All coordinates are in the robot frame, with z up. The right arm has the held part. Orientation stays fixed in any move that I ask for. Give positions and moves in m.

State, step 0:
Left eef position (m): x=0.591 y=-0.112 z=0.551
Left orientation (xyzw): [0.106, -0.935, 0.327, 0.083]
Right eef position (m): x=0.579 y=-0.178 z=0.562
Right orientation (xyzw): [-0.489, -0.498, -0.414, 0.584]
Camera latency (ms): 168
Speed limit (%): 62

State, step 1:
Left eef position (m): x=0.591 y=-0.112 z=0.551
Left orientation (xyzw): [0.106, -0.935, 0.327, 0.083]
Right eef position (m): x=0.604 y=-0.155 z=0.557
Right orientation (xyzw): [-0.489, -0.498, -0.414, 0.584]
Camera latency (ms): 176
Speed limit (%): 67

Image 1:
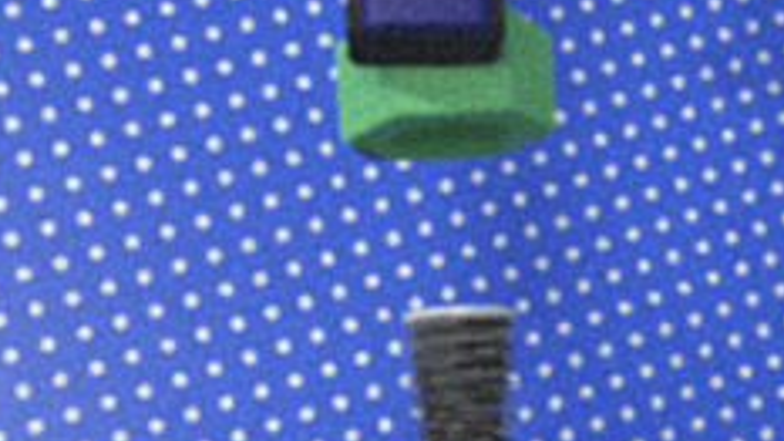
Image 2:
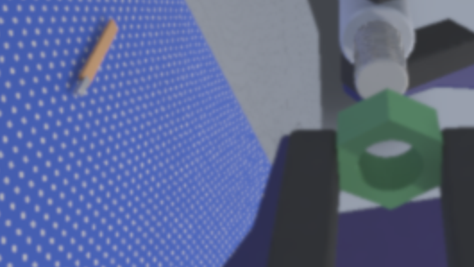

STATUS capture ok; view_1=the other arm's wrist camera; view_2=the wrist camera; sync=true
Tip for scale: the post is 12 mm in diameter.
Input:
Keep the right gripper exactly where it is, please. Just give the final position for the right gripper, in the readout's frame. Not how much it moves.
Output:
x=0.604 y=-0.155 z=0.557
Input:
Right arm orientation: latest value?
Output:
[-0.489, -0.498, -0.414, 0.584]
